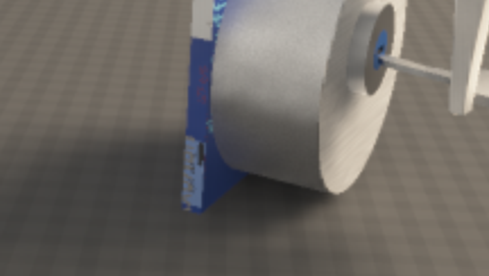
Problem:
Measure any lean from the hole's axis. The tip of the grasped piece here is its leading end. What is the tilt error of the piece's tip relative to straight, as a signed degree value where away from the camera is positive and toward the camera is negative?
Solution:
+10°

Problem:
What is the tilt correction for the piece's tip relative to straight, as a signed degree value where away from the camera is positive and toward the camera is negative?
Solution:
-10°

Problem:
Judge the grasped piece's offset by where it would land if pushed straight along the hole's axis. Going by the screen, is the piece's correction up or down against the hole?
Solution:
The correction is up on the screen.

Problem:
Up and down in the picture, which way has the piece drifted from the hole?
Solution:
Down

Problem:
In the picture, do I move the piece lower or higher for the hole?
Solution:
Move it higher in the picture.

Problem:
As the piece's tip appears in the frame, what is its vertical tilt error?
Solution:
Tip tilted up

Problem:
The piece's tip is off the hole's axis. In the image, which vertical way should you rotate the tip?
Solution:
Down
